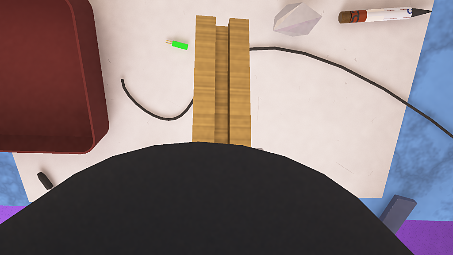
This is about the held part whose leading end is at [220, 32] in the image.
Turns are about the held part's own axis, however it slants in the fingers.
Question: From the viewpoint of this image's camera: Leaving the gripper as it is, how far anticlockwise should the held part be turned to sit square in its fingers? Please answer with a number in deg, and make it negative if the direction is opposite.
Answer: 7
